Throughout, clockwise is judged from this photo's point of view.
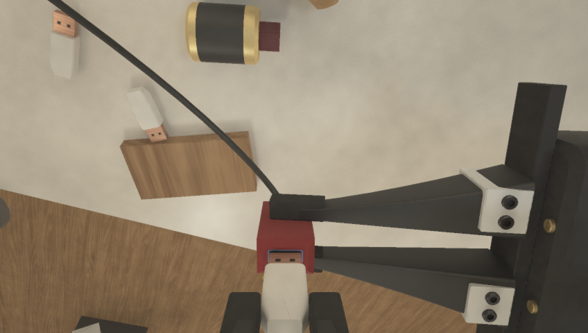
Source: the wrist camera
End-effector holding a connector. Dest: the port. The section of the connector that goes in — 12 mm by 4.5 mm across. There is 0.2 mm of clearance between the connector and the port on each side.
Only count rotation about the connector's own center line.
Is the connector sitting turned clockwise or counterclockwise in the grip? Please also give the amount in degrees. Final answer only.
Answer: 0°
